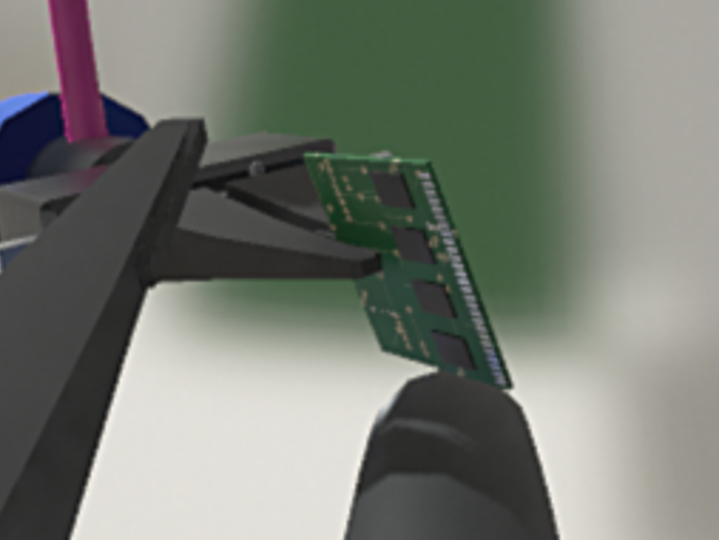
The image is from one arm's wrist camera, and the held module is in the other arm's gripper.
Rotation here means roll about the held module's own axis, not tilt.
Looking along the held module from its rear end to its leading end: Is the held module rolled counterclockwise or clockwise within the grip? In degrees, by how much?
clockwise, 14 degrees
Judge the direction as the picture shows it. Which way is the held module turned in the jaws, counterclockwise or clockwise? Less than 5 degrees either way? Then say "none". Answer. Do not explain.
counterclockwise
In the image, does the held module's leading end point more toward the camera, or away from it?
toward
